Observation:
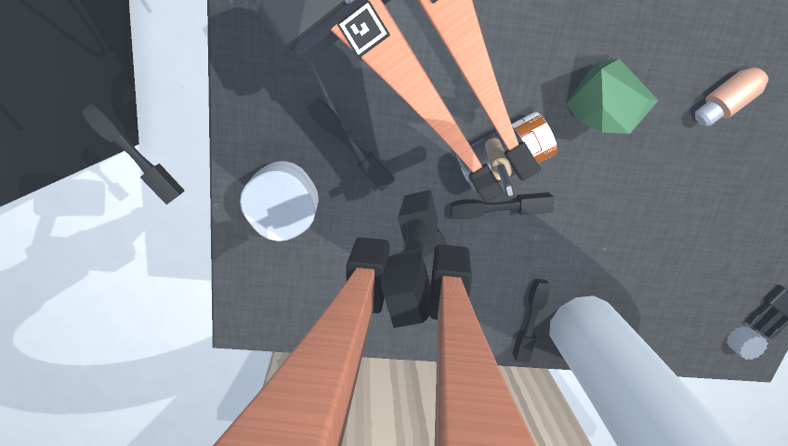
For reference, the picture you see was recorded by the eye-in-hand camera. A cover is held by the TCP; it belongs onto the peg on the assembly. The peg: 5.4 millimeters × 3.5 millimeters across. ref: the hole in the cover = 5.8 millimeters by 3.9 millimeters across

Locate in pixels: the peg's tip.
[509, 190]

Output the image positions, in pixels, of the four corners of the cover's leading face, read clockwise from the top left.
[403, 195], [430, 189], [438, 219], [411, 225]

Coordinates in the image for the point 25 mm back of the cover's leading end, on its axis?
[417, 230]

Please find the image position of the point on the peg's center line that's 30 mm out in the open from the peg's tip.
[519, 218]

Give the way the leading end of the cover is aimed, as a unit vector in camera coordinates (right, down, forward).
[0.10, -0.34, 0.93]

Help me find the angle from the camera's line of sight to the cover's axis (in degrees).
18.4

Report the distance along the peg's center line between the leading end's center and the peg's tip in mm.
2.5 mm

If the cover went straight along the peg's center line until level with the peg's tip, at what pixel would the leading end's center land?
[421, 205]

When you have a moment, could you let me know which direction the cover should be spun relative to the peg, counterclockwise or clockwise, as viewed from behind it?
Counterclockwise

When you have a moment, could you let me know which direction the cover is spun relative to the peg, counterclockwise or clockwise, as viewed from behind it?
Clockwise

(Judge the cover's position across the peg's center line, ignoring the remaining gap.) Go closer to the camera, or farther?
Closer.

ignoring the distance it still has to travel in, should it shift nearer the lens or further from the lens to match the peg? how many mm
nearer the lens, 3.8 mm

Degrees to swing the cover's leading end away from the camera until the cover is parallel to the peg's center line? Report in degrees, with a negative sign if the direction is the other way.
-0.8

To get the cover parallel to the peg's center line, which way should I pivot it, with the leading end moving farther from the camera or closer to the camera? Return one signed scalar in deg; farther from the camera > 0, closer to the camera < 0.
-0.8

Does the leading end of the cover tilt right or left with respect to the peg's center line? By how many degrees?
1.2° left

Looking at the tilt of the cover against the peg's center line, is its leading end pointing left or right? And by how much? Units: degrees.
1.2° left

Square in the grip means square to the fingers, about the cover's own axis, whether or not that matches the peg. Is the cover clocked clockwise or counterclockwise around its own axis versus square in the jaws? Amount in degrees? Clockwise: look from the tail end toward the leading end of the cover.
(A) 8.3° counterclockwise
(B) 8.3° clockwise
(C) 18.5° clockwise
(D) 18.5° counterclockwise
D
